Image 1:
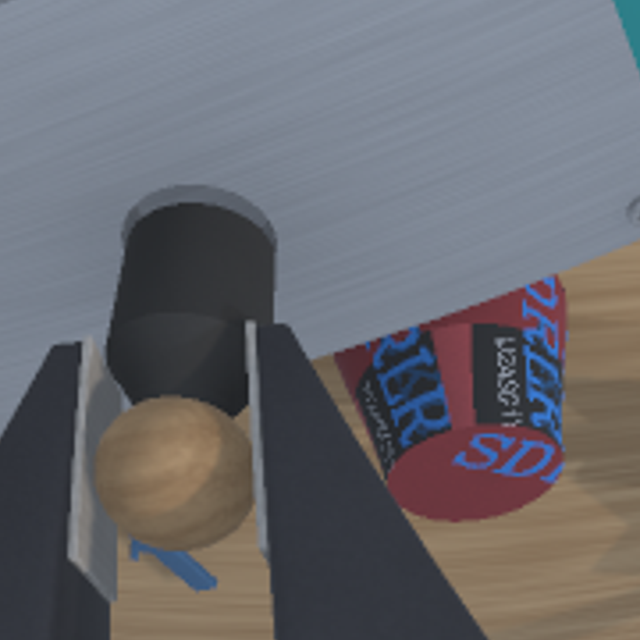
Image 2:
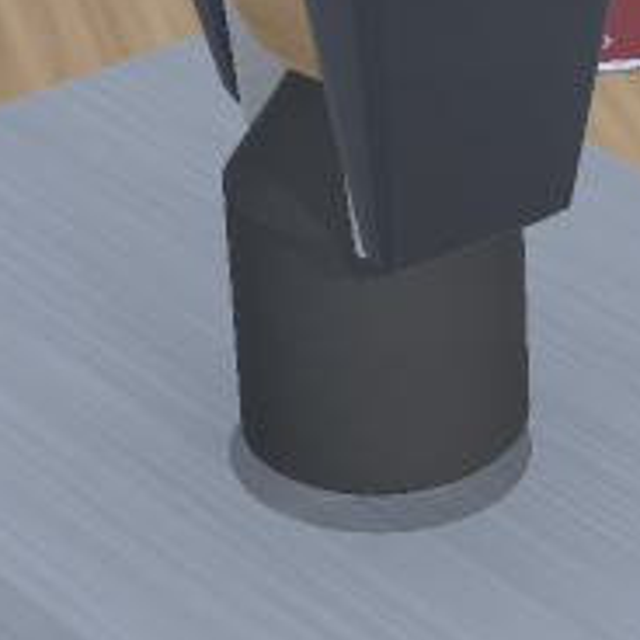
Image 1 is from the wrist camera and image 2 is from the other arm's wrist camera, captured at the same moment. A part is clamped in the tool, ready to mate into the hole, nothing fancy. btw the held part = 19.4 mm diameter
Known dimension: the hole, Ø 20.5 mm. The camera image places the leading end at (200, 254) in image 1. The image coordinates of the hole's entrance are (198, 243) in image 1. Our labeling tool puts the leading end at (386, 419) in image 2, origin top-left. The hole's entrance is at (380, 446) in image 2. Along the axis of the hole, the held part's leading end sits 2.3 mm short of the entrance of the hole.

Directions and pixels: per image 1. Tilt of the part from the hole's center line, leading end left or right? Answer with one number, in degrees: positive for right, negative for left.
1.2
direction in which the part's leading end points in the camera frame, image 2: [0.02, 0.91, 0.41]
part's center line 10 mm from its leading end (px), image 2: (379, 289)
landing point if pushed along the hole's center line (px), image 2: (386, 448)
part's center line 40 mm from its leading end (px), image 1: (172, 515)
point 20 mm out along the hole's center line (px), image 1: (188, 354)
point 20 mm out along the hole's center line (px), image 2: (381, 186)
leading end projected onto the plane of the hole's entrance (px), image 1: (201, 242)

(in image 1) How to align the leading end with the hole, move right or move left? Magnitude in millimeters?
0 mm

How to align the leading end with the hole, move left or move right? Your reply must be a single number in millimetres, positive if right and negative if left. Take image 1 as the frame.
0

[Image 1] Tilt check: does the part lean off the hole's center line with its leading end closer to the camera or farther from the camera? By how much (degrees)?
closer, 2.7°
